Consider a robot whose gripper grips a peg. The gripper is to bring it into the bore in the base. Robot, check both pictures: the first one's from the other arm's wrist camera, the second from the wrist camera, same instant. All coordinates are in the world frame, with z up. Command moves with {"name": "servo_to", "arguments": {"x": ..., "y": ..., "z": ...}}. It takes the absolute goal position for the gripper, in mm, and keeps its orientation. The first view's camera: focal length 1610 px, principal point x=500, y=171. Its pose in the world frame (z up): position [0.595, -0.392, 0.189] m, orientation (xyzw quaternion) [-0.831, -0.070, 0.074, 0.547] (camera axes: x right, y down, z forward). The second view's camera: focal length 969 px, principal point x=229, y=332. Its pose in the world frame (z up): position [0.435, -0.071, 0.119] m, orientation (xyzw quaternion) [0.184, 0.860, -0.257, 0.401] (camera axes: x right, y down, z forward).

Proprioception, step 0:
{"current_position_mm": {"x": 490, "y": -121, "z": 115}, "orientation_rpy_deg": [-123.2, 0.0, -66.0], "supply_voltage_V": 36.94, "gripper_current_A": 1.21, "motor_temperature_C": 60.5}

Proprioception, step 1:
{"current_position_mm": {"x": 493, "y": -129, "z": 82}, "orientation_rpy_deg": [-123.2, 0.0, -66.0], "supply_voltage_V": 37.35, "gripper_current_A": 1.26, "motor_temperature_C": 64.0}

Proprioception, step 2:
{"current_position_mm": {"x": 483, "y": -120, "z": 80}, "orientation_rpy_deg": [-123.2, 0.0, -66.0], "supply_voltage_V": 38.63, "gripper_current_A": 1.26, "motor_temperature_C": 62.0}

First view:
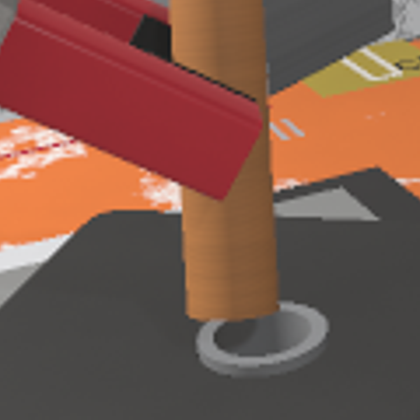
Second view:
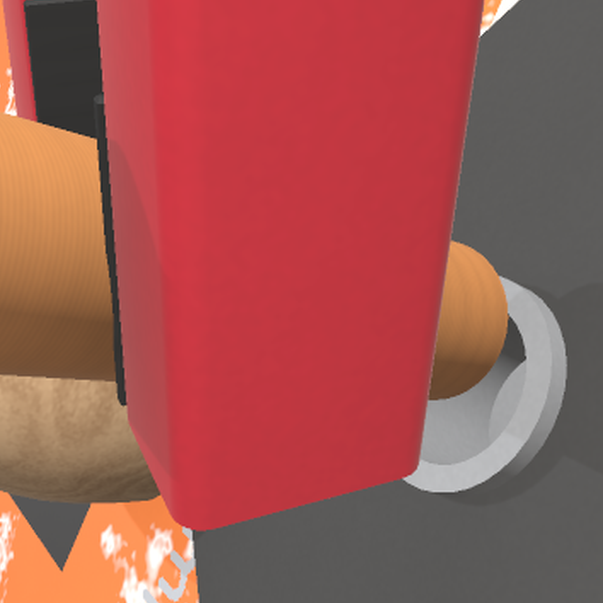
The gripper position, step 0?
{"x": 490, "y": -121, "z": 115}

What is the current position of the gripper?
{"x": 483, "y": -120, "z": 80}
